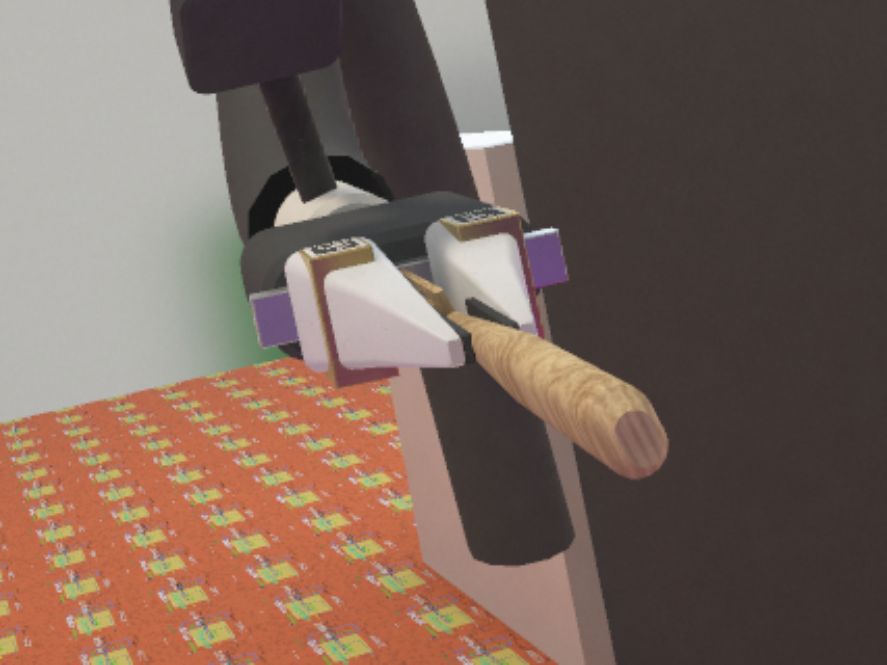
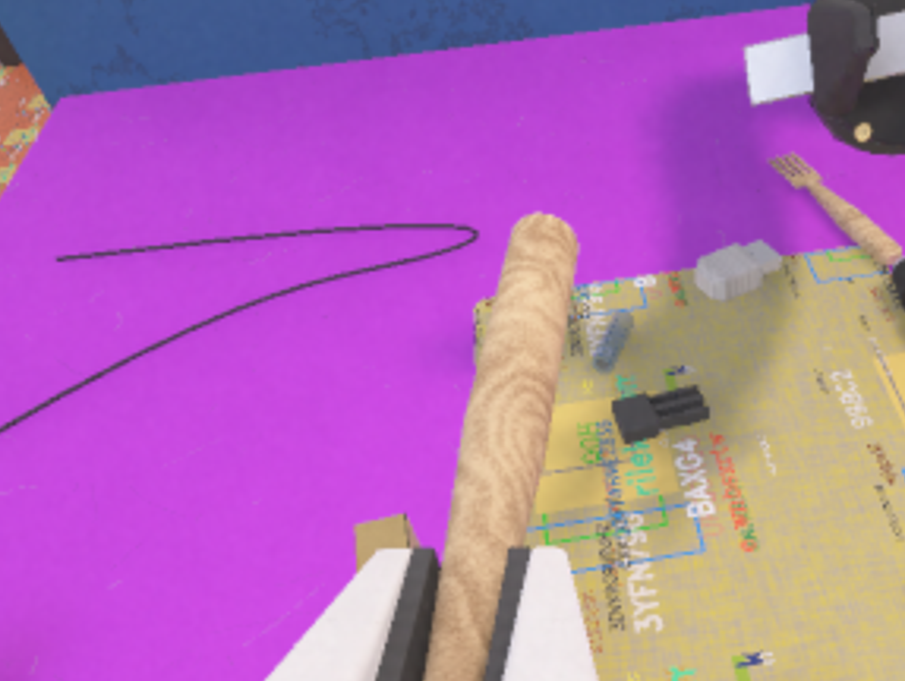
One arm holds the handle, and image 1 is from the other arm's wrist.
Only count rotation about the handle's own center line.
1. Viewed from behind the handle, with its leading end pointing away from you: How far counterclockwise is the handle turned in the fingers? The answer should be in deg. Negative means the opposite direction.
-15
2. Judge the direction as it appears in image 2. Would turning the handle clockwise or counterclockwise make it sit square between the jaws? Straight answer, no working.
Counterclockwise
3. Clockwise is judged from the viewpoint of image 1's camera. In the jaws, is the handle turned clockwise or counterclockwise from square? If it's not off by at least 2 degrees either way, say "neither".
Counterclockwise
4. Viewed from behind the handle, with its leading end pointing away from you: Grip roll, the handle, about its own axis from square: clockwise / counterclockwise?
Clockwise
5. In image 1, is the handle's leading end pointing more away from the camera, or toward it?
Toward
